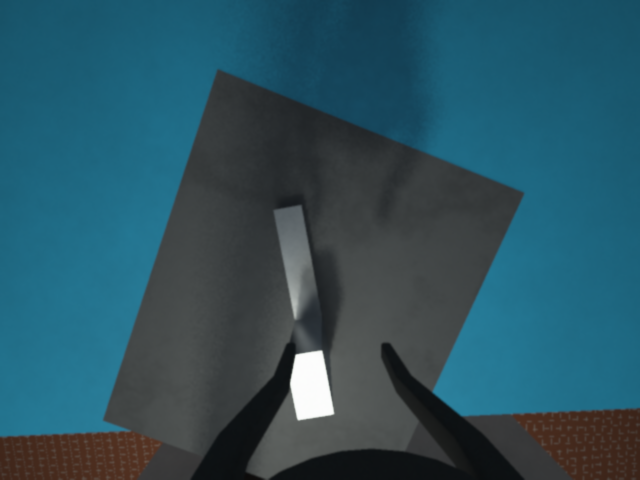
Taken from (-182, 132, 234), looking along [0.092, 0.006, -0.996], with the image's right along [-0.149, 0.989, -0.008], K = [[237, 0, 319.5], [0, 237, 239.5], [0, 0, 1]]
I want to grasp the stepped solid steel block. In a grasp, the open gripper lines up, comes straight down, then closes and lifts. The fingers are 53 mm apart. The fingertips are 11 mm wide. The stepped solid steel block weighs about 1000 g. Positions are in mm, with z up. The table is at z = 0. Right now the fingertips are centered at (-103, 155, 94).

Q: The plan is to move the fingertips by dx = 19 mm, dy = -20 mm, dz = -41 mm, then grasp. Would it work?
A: Yes

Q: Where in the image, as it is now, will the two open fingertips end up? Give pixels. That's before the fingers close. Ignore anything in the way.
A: (273, 340) and (339, 340)

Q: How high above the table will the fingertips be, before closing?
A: 52 mm
